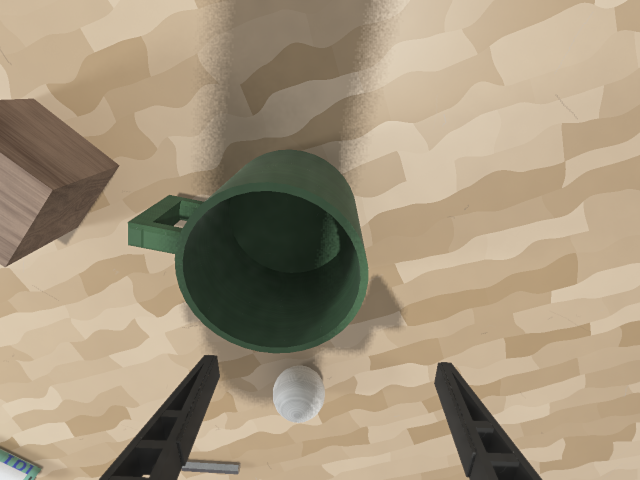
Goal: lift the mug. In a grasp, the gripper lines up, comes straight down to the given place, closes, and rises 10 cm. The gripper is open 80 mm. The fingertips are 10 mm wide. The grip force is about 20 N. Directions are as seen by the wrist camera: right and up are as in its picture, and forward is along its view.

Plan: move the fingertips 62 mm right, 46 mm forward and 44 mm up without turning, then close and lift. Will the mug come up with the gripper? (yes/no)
no

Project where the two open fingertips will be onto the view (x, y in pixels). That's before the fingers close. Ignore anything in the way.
(368, 246) and (529, 249)

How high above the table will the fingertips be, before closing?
51 mm

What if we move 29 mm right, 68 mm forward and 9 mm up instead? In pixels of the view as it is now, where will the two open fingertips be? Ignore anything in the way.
(304, 307) and (446, 311)

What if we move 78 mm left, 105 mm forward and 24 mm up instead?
(147, 274) and (266, 277)

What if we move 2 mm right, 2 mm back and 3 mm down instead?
(223, 374) and (443, 381)

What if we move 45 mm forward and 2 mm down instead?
(244, 337) and (405, 341)

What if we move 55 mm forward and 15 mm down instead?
(249, 356) and (400, 360)

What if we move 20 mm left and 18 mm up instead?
(165, 317) and (381, 323)

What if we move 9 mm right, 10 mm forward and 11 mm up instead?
(247, 328) and (449, 334)

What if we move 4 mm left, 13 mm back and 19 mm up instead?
(194, 321) and (435, 328)
